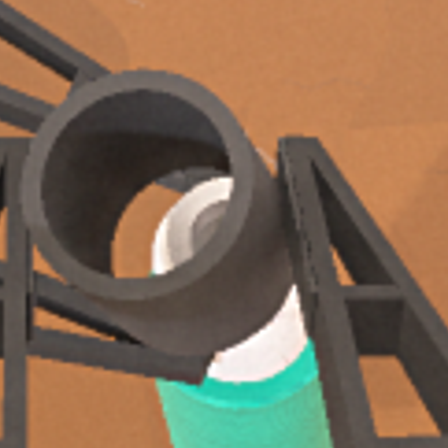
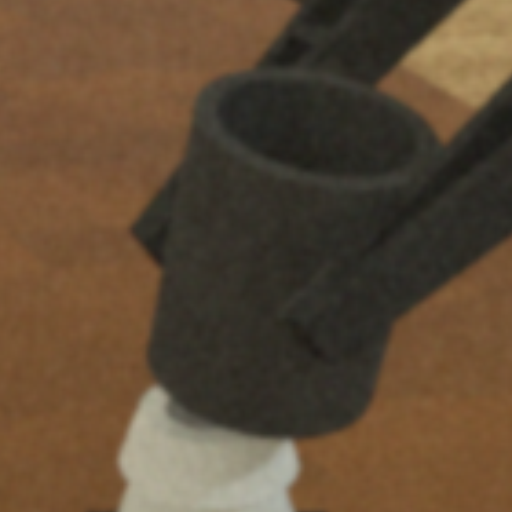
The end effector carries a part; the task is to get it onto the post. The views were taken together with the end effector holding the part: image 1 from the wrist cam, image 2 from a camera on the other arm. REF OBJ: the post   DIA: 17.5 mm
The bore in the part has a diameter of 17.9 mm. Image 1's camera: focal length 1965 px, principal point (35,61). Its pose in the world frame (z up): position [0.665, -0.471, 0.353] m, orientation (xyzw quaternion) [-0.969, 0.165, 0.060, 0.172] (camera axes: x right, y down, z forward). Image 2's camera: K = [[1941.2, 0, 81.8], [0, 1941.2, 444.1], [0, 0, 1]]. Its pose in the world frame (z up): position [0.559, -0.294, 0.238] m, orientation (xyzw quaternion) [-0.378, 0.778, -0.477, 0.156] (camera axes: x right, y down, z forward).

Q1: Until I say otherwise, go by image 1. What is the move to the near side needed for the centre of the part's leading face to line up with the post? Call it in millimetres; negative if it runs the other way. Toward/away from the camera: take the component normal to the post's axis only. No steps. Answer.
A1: -2.8

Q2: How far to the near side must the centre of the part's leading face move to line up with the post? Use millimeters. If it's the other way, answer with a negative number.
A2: -2.8

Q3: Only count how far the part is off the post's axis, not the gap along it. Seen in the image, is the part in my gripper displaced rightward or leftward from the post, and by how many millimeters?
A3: Leftward, 3.8 mm

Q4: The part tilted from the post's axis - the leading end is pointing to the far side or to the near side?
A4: Far side

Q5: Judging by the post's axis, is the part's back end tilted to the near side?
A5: Yes

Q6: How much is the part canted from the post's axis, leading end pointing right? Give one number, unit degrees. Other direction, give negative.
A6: 10

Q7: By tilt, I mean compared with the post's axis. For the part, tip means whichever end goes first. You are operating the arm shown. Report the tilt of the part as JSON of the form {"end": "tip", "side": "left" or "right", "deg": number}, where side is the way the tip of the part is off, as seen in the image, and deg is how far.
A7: {"end": "tip", "side": "right", "deg": 10}
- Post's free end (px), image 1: (231,237)
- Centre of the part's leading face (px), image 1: (196,251)
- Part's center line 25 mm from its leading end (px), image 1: (138,185)
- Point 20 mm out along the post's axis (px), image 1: (223,167)
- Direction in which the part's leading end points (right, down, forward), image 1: [0.29, 0.33, 0.90]
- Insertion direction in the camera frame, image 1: [0.13, 0.42, 0.90]
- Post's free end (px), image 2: (210,408)
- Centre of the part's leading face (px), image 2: (259,372)
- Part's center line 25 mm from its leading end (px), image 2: (315,137)
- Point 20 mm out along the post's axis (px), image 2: (217,217)
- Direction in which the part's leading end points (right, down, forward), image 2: [-0.14, 0.79, 0.59]
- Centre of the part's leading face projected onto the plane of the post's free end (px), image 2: (257,417)
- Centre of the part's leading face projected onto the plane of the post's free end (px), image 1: (198,266)

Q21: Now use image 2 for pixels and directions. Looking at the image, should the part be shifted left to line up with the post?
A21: Yes

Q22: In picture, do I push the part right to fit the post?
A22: No
